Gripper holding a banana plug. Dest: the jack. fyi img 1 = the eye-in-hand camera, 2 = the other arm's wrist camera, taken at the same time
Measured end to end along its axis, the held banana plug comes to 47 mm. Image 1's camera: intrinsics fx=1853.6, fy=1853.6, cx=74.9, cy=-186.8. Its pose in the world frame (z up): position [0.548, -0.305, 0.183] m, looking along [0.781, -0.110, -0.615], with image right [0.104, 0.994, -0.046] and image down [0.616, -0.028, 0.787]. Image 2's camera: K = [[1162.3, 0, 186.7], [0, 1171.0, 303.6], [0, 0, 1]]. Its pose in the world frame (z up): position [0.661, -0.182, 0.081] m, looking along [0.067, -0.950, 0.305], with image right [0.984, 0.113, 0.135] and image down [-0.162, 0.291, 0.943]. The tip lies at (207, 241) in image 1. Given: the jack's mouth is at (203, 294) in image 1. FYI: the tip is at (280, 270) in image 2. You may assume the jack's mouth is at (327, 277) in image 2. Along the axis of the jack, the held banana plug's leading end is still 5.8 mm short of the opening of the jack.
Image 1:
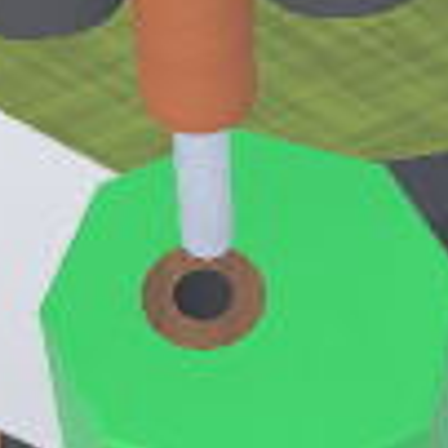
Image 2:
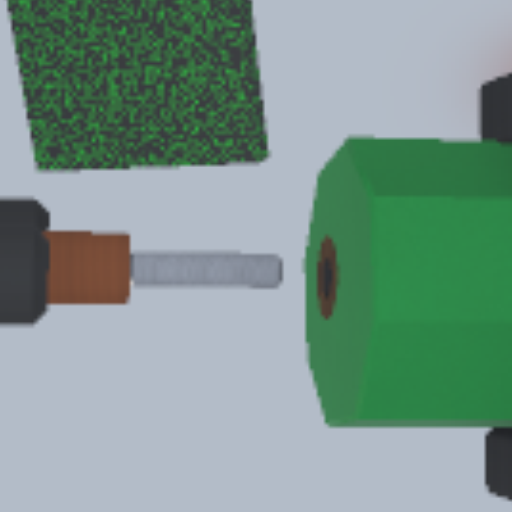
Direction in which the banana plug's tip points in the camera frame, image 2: [0.99, 0.01, 0.13]
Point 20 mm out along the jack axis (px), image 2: (159, 275)
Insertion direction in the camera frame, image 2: [0.99, 0.01, 0.12]

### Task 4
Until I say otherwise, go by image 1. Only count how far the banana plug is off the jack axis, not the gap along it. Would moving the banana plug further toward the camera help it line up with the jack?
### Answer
Yes

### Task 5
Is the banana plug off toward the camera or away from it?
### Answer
away
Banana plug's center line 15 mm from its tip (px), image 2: (153, 269)

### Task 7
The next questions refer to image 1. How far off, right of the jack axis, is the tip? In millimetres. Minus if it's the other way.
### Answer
0.7
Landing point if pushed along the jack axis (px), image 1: (211, 284)
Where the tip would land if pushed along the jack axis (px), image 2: (328, 271)
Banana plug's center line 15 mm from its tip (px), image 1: (199, 116)
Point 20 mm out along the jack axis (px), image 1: (190, 133)

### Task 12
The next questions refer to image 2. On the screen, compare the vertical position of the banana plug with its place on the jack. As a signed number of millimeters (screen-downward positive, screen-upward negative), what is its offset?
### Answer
-0.7 mm

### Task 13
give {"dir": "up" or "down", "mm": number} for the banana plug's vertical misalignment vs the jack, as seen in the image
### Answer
{"dir": "up", "mm": 0.7}
